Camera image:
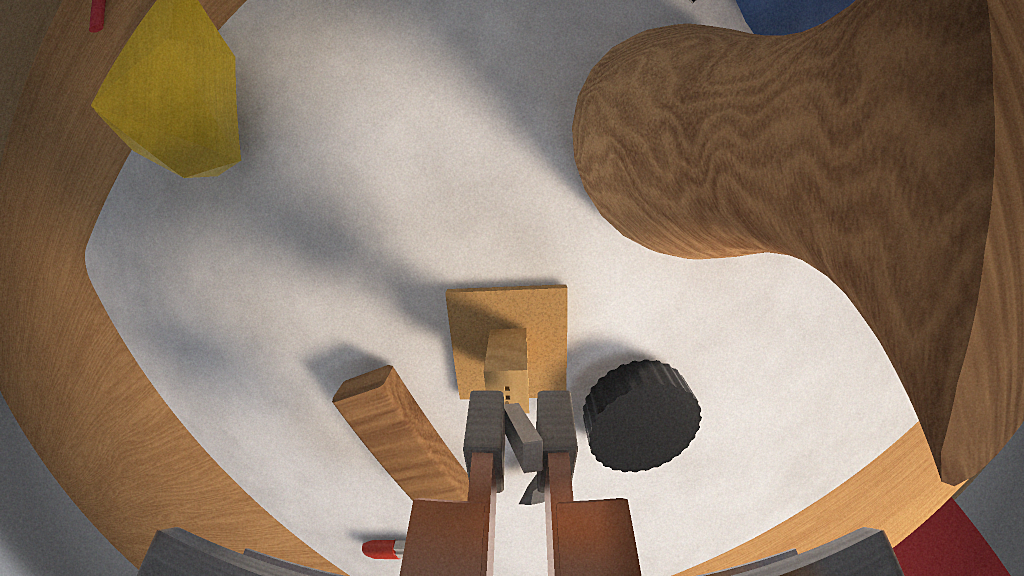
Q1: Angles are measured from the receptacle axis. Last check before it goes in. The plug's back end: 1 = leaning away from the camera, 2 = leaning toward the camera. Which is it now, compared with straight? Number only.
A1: 2
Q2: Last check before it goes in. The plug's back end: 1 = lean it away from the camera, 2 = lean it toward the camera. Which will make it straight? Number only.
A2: 1
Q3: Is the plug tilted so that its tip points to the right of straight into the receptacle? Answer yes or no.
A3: no
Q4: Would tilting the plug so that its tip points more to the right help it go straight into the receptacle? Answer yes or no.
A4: yes
